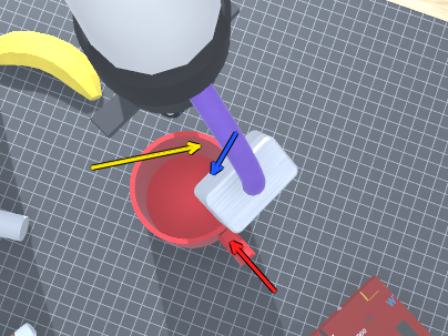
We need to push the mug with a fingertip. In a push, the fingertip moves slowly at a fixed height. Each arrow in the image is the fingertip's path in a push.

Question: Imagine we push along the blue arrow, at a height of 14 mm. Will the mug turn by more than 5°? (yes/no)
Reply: no
